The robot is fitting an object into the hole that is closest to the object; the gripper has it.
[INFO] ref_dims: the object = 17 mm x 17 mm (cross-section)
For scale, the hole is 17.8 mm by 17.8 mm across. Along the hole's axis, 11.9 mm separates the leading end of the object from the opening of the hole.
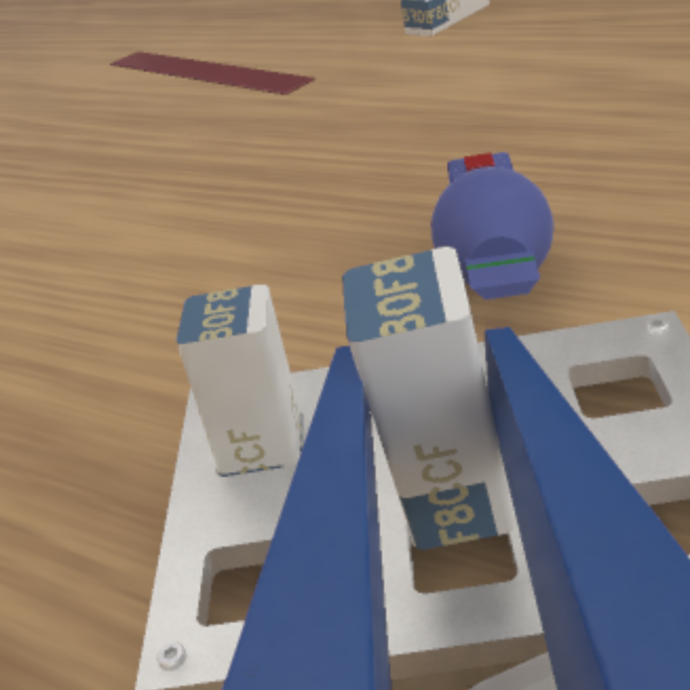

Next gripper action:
Tilt the object's top 4.0° right and 5.9° to the far side, pivoting on its lower end. Move the object 1.1 mm left and 1.2 mm to the far side. Then guide it straight in.
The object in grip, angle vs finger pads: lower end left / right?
right
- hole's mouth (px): (460, 547)
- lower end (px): (459, 501)
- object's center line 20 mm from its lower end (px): (436, 416)
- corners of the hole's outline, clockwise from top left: (405, 518), (502, 503), (520, 579), (413, 595)
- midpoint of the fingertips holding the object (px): (426, 373)
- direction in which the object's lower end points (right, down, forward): [0.23, 0.78, 0.58]
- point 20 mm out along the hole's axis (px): (445, 460)
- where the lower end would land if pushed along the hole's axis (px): (467, 552)
